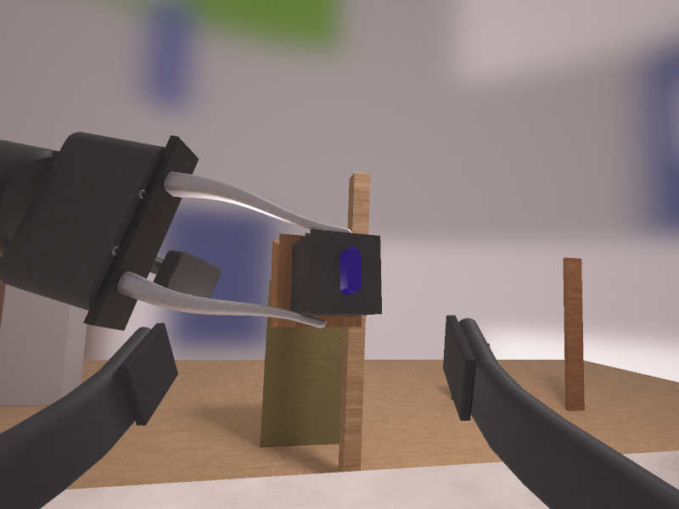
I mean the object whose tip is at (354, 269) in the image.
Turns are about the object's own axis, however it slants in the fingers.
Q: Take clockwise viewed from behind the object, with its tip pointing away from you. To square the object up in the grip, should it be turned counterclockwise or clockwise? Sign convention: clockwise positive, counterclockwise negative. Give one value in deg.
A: -17

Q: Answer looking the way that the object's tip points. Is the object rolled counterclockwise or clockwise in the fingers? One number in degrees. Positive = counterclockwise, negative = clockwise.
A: -17

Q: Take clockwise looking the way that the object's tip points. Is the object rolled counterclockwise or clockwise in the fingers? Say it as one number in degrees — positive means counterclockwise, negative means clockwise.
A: -17
